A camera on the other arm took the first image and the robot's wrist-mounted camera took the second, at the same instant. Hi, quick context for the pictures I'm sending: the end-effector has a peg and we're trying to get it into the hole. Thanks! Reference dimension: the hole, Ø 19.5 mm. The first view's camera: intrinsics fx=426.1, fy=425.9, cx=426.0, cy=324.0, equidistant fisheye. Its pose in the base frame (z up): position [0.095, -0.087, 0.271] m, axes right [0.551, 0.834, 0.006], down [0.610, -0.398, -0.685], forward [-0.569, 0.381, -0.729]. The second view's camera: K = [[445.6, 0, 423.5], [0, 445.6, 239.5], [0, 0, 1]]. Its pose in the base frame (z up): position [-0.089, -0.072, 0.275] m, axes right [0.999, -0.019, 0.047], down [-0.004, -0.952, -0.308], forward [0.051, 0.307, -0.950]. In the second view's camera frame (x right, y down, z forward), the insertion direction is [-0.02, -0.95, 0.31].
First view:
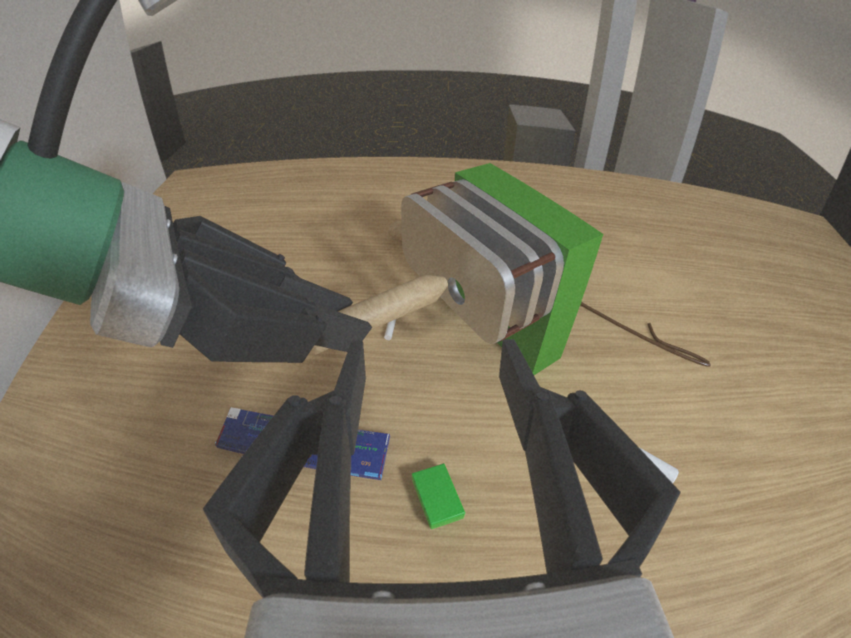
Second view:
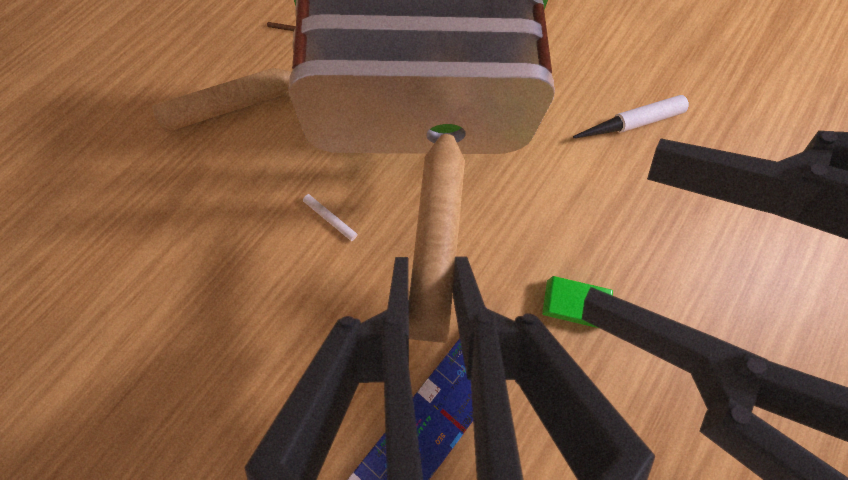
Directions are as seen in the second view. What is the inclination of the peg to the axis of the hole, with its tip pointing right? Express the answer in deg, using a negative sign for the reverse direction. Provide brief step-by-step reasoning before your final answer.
Tip at [447, 137]
50 mm back along its center line: [436, 242]
If it were straight, that would be at [451, 240]
The difference has a component of 15.1 px left
At about 2.3 px/mm, that's 15.1 / 2.3 = 6.6 mm
Its back end leans asin(6.6 / 50) = 8° that way, so its tip points right
Answer: 8

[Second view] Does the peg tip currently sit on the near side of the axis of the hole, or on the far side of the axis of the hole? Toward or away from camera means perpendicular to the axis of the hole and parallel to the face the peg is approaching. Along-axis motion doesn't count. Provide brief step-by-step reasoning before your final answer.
The second view: tip at [447, 137], hole at [446, 134]
The first view: tip at [445, 281], hole at [456, 291]
Let g be the gap along the axis, d the offset away from the second view's camera, and s the offset to the right in the second view
s ≈ 0.4 mm
In the second view it looks 1.1 mm out along the axis: 0.86 g + 0.52 d = 1.1
In the first view it looks -8.4 mm across the axis (down is positive): 0.73 d + 0.68 s = -8.4
Solving: g = 8.5 mm, d = -11.9 mm
Answer: near side

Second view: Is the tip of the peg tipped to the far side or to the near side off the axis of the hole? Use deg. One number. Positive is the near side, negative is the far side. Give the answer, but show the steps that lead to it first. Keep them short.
If it were straight, the peg would be seen about 59° from end-on
It's seen about 65° from end-on
Its back end leans 65 - 59 = 6° to the far side, so its tip points to the near side
Answer: 6
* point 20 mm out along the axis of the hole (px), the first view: [430, 302]
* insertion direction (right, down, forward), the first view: [0.83, -0.40, 0.38]
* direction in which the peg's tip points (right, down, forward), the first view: [0.89, -0.40, 0.22]
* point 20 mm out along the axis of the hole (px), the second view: [447, 171]
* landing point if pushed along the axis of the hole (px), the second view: [446, 121]
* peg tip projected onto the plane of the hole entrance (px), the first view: [456, 276]

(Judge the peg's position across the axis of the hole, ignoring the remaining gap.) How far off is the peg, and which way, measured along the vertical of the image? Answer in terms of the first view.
8.5 mm toward the top

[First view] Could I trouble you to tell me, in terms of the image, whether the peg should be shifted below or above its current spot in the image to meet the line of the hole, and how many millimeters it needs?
Below, 8.5 mm
